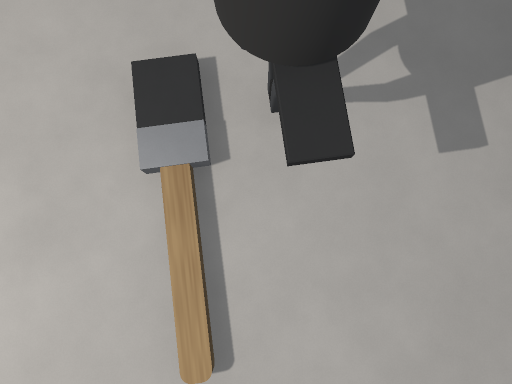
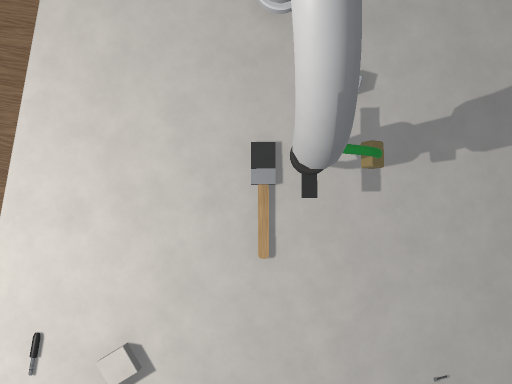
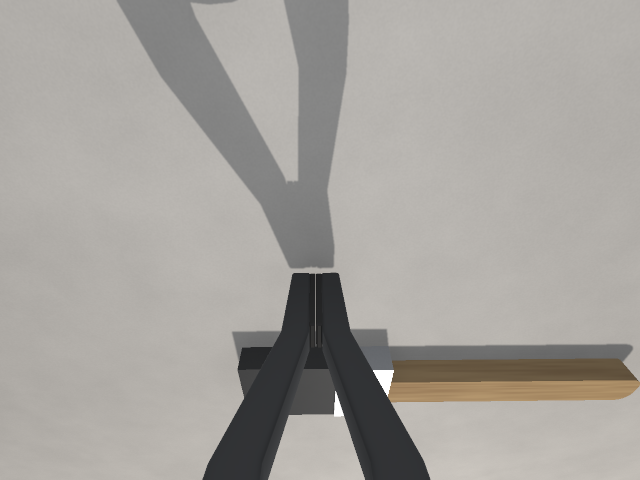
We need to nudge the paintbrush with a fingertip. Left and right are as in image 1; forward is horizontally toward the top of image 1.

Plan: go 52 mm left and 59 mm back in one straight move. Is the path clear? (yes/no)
no
